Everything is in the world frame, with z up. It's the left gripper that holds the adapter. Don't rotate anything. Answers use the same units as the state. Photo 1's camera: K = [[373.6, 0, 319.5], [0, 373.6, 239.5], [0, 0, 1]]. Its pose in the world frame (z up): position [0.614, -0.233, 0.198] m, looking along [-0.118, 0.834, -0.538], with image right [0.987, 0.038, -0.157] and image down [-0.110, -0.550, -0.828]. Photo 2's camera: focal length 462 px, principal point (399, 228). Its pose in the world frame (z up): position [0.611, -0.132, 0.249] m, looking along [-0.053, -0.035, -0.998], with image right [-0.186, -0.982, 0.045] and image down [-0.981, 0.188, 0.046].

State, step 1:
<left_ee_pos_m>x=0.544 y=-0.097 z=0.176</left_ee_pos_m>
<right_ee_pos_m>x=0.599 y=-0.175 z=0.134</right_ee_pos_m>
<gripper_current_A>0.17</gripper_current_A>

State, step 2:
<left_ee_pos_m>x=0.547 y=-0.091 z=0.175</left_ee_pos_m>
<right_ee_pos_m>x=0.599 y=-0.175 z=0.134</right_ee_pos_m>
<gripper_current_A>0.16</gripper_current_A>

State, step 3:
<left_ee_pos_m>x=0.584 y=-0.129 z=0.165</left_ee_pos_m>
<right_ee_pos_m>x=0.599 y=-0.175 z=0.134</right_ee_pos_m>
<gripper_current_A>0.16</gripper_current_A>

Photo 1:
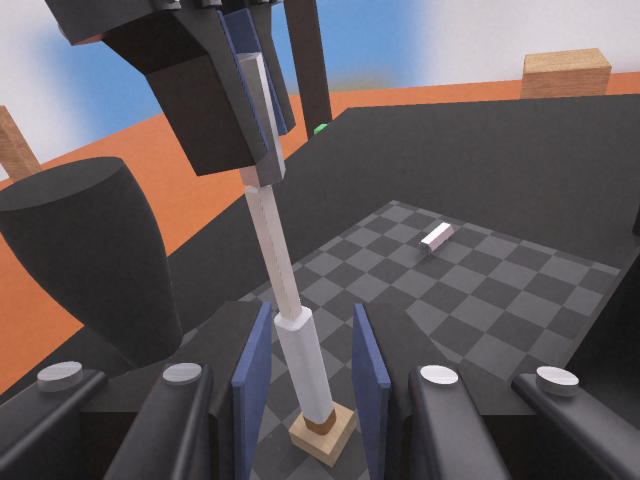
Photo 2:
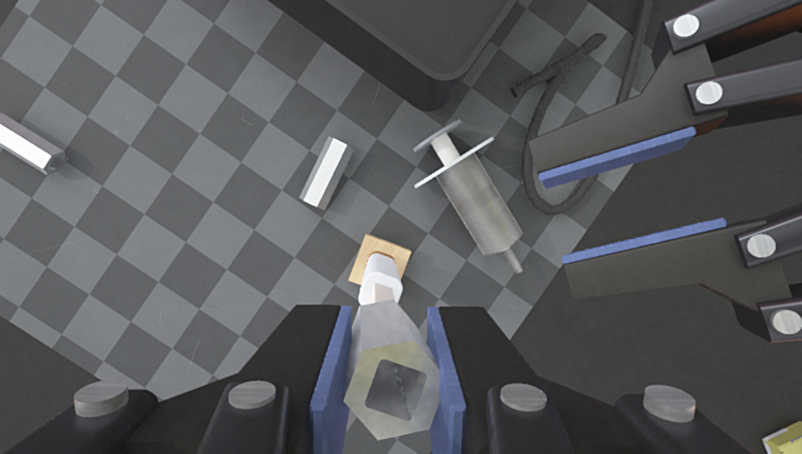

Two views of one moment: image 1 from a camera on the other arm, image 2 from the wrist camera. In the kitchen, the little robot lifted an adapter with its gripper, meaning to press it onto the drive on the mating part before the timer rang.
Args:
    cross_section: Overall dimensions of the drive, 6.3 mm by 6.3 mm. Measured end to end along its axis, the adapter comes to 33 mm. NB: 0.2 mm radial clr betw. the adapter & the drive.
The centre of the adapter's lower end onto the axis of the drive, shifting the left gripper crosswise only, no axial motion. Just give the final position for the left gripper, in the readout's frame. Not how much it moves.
x=0.581 y=-0.128 z=0.165

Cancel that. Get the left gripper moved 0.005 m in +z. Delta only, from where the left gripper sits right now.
x=0.000 y=0.000 z=0.005

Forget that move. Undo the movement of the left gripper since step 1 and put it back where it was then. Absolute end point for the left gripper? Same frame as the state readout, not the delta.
x=0.544 y=-0.097 z=0.176
